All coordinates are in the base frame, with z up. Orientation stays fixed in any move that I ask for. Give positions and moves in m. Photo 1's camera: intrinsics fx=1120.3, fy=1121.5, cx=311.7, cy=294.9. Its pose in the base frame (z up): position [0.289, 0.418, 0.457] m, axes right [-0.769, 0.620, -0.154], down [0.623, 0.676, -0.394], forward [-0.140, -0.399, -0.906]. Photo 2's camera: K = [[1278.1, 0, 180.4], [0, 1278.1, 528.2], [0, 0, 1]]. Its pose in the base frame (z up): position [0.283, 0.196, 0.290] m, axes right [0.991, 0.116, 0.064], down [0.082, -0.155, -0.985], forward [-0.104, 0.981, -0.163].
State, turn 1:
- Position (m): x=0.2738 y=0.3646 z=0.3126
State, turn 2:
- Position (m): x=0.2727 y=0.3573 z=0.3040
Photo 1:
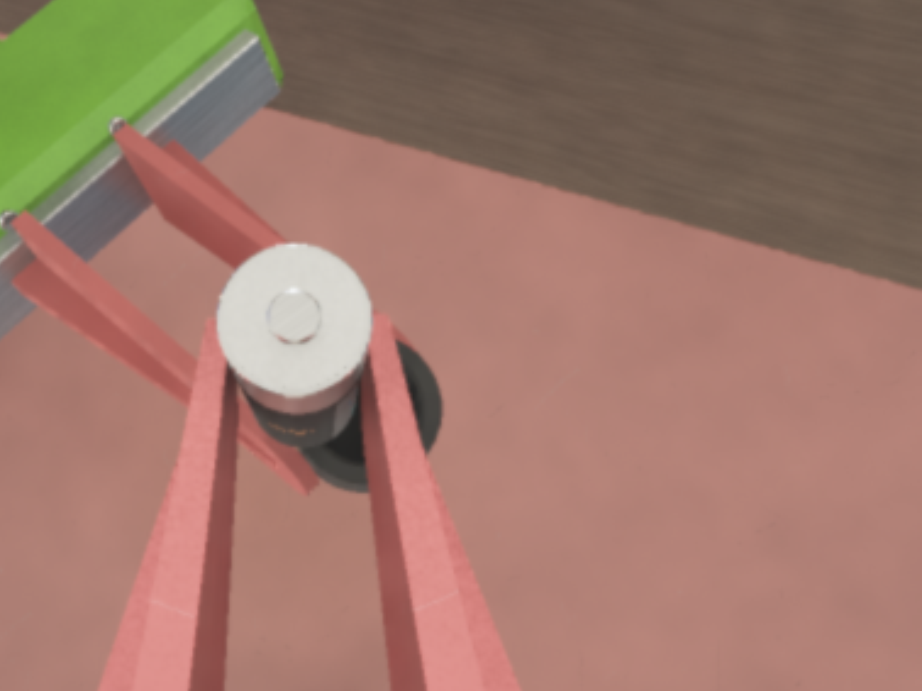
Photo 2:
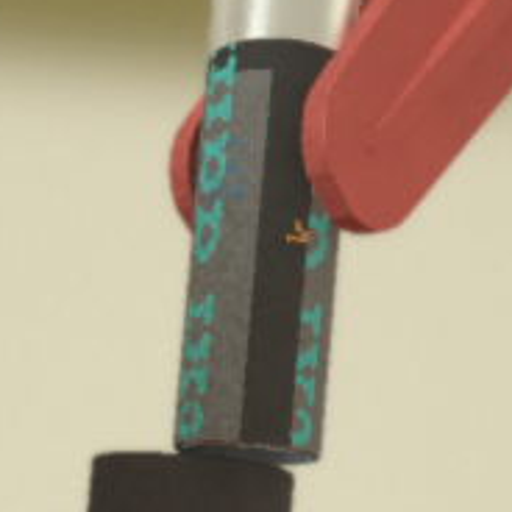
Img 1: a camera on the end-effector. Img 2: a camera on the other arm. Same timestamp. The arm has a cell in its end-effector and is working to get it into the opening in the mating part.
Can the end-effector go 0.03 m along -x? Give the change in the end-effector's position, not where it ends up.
x=-0.0300 y=0.0000 z=0.0000
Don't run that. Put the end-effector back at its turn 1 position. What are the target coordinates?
x=0.2738 y=0.3646 z=0.3126
